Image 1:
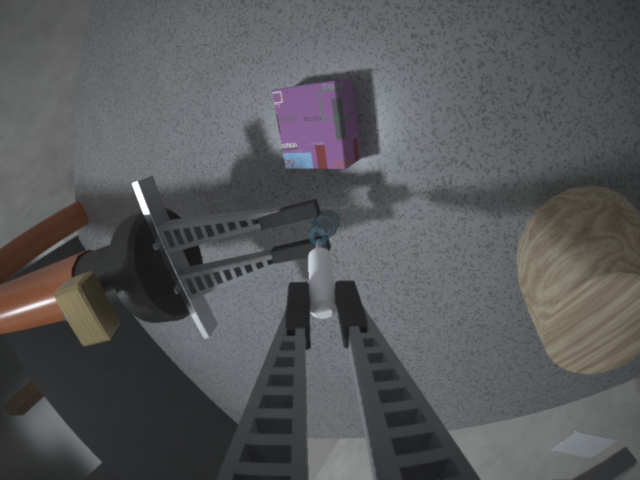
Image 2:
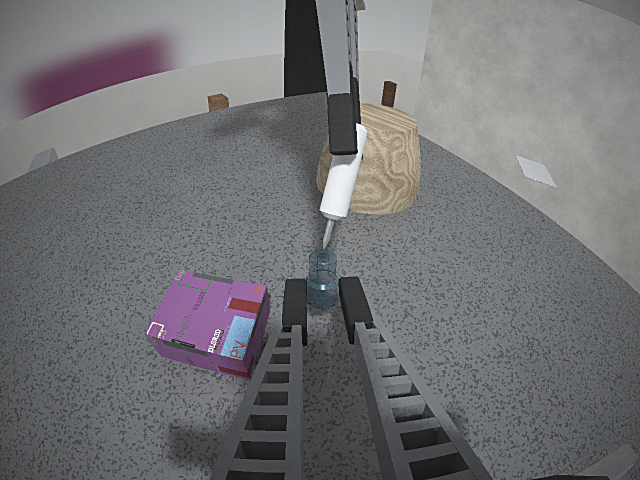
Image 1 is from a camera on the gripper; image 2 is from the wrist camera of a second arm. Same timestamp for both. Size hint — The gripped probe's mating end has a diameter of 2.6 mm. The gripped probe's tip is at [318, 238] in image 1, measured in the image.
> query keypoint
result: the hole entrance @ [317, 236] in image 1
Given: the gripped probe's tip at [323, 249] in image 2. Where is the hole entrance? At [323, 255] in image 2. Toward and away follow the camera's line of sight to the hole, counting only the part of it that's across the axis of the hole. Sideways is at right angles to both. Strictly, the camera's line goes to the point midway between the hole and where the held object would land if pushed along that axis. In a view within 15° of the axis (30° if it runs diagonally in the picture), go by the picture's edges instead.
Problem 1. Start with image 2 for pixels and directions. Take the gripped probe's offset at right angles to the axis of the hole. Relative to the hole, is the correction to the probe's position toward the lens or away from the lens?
Toward the lens
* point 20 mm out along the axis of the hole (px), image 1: [305, 253]
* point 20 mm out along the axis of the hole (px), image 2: [324, 211]
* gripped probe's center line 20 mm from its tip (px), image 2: [335, 202]
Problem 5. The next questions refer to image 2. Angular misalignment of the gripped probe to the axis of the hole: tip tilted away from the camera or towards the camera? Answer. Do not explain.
towards
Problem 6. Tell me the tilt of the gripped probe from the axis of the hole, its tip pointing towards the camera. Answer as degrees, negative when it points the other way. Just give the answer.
16
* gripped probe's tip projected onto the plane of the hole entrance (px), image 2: [323, 254]
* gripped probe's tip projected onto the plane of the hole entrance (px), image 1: [319, 236]
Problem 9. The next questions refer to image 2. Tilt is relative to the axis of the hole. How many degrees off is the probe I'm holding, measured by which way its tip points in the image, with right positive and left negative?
-13°
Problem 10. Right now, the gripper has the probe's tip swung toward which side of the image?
Left
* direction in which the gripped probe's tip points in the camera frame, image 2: [-0.24, 0.95, 0.21]
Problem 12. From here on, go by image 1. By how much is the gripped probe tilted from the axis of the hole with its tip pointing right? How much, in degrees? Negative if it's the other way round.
-21
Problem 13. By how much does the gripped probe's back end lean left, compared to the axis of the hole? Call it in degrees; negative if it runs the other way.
-21
